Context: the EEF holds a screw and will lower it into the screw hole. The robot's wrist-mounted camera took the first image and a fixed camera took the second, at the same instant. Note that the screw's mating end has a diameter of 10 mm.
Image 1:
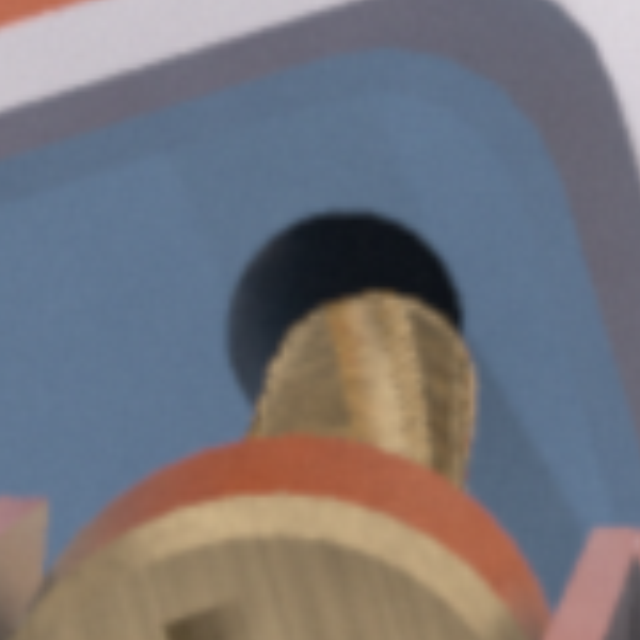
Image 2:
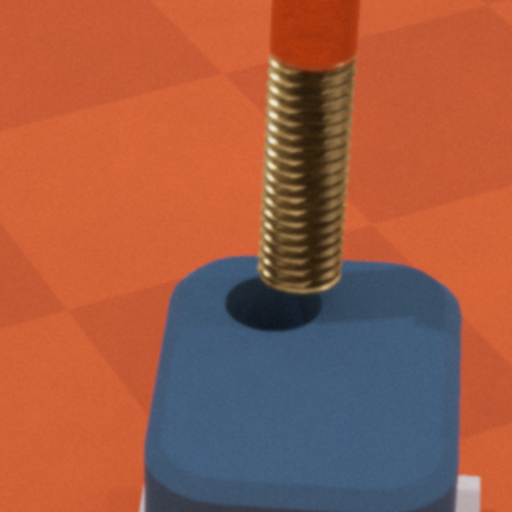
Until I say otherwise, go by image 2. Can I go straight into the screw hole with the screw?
Not yet. Tilt the screw's back end 4° toward the camera, pivoting on its tip. Shift the screw 3 mm left and 1 mm toward the camera. Then guide it straight in.
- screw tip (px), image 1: (372, 398)
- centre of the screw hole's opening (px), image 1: (345, 329)
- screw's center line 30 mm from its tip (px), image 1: (326, 567)
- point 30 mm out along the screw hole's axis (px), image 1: (236, 482)
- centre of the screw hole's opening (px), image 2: (273, 303)
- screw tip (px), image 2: (299, 275)
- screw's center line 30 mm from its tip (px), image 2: (313, 44)
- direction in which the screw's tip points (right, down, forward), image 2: [0.03, 0.85, 0.53]
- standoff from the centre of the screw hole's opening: 4 mm
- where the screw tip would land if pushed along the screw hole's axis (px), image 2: (298, 299)
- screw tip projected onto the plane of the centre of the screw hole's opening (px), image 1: (382, 381)
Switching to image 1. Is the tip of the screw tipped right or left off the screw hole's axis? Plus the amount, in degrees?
left, 4°
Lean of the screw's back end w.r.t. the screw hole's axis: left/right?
right
